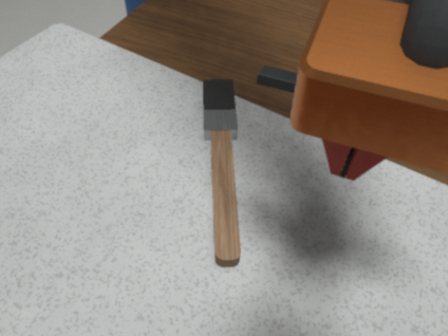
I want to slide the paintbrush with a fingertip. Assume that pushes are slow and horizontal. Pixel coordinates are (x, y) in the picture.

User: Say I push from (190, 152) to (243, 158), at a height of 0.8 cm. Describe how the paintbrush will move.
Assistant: It slides, and turns counterclockwise by about 20° (seen from above).
